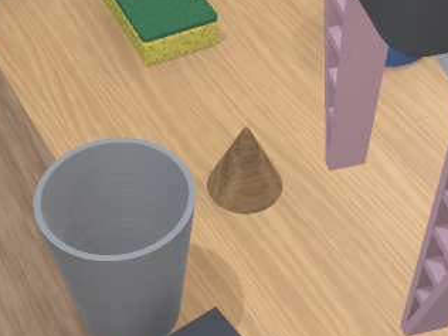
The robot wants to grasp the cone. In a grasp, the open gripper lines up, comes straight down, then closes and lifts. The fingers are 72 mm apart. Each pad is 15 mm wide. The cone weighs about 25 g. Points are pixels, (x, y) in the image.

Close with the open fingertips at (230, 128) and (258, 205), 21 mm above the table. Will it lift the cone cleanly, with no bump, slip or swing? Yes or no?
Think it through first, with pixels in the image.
Way in: clear.
The fingers overlap it by 34 mm from their tips.
Width at the pads: 32 mm
Once gripped, the pads press on it about 25° from head-on.
Weight: about 25 g
Center of mass: (245, 170), 1 mm horizontally from the middle of where it's gripped
The pads can hold that.
Answer: Yes
